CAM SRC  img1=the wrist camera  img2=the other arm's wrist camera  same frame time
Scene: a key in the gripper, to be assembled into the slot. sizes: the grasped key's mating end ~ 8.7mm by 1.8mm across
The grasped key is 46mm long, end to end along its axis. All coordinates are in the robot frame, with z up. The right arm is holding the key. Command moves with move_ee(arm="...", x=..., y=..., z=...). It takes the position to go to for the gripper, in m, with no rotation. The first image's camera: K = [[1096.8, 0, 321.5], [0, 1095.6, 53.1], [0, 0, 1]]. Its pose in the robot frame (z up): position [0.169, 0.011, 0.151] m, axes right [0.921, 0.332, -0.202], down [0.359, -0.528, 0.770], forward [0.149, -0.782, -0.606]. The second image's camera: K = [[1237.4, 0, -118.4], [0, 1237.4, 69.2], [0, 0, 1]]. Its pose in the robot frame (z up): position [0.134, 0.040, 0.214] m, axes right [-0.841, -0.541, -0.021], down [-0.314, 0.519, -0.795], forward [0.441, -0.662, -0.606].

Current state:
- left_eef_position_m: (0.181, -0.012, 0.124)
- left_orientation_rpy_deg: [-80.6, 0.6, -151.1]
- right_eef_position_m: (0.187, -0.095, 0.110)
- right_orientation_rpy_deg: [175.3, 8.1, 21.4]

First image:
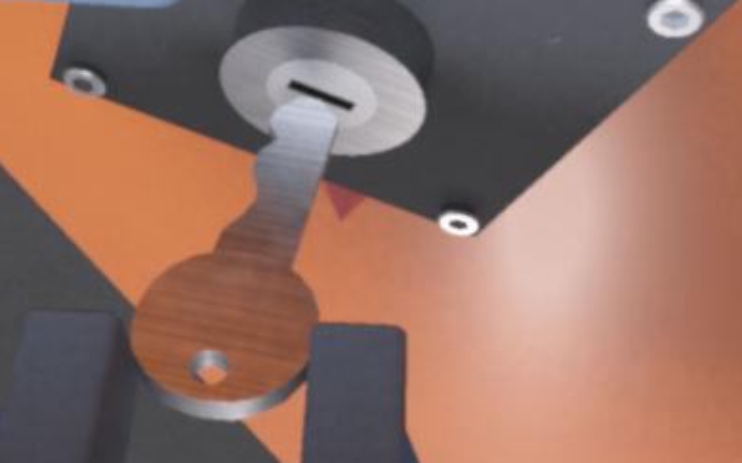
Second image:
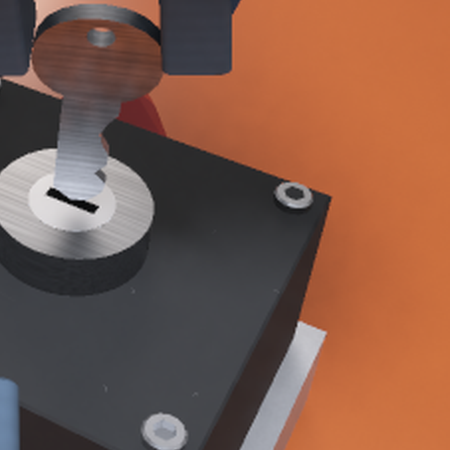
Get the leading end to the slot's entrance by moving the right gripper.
move_ee(arm="right", x=0.188, y=-0.095, z=0.108)
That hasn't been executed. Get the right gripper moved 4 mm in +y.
move_ee(arm="right", x=0.187, y=-0.091, z=0.110)
